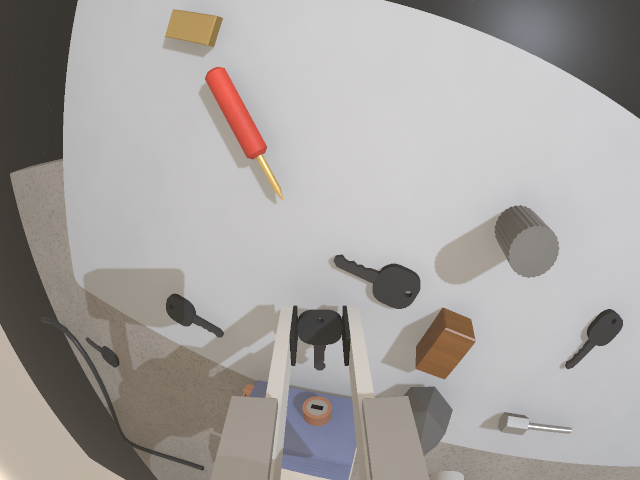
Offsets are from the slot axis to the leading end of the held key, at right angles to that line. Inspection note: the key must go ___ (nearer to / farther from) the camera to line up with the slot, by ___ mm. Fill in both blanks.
Nearer to, 12.1 mm

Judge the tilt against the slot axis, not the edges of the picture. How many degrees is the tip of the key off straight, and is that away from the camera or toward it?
7°, away from the camera

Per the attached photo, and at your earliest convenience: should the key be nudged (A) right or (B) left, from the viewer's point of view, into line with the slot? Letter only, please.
B

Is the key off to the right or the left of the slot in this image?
The right
